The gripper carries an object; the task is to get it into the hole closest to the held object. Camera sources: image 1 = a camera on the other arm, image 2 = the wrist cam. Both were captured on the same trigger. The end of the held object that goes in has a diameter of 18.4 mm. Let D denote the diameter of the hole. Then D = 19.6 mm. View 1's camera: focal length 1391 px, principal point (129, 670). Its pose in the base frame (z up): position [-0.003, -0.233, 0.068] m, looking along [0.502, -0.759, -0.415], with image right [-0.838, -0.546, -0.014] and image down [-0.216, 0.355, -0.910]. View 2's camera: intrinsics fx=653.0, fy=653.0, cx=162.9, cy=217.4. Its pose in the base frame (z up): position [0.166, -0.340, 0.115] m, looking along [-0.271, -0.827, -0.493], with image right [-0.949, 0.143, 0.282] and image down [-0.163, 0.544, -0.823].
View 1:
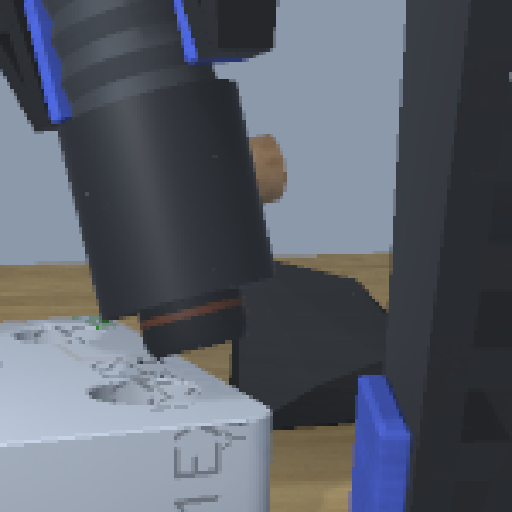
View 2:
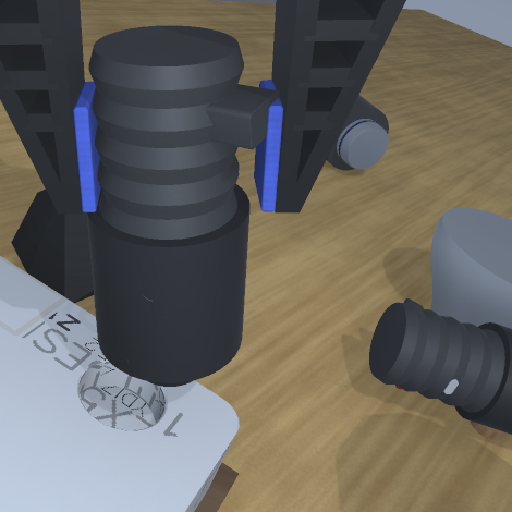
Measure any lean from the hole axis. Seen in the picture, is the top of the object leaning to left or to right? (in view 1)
left

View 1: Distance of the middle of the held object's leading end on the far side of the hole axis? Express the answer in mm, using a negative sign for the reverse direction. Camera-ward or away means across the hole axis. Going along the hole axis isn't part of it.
-1.6

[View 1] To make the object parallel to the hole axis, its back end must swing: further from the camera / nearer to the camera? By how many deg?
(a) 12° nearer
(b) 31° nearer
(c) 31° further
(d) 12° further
a

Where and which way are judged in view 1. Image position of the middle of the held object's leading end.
(199, 348)

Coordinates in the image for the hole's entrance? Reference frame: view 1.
(143, 390)

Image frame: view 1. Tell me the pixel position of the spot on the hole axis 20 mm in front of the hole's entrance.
(142, 273)

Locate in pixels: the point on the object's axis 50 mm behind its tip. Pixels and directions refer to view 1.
(132, 45)

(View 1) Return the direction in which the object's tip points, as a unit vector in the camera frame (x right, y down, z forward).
[0.23, 0.95, 0.21]

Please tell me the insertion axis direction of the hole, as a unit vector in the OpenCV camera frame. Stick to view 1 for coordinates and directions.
[0.01, 0.91, 0.41]

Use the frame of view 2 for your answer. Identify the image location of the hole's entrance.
(123, 392)

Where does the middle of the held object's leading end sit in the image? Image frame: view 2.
(170, 359)

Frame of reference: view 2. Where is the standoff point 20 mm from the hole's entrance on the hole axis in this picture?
(147, 324)

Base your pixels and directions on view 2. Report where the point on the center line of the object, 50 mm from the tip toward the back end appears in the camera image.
(167, 154)

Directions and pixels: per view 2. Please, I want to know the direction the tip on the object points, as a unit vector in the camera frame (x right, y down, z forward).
[0.02, 0.86, 0.51]

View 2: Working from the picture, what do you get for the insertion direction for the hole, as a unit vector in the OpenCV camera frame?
[-0.28, 0.82, 0.49]

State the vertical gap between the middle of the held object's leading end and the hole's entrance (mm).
7.6 mm

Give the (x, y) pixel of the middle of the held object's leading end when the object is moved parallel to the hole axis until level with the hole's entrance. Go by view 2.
(160, 383)

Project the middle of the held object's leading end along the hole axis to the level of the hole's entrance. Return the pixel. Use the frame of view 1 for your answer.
(199, 392)

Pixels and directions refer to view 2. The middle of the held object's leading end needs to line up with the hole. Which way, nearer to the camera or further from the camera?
nearer

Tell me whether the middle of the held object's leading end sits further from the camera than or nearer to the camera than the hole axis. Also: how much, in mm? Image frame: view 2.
further, 6.9 mm
